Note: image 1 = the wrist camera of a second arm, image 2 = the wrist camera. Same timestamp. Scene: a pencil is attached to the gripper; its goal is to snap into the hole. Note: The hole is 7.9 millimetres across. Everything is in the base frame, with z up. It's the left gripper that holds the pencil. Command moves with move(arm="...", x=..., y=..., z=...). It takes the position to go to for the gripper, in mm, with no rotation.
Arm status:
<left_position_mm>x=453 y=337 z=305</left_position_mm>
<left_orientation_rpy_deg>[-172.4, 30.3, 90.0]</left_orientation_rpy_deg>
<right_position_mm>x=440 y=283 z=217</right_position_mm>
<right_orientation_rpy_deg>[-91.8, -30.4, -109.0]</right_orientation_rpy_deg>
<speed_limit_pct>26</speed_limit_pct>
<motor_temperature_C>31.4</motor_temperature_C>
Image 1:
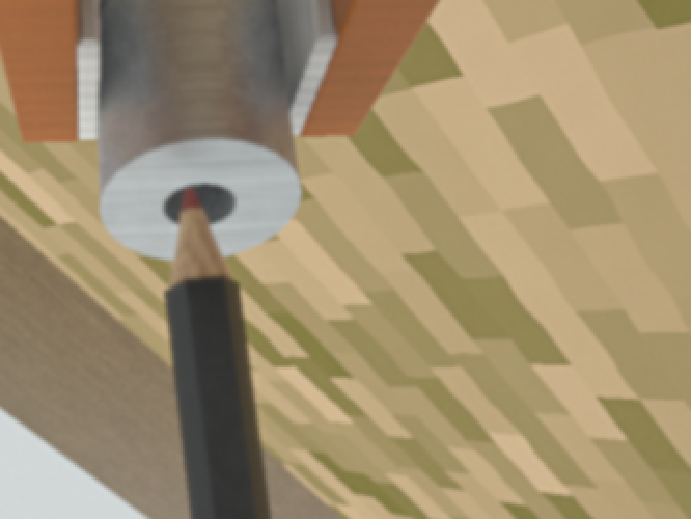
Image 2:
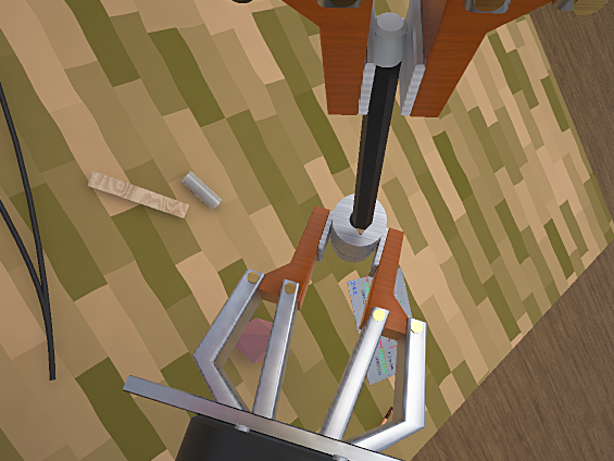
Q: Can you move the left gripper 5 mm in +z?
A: move(arm="left", x=453, y=337, z=310)
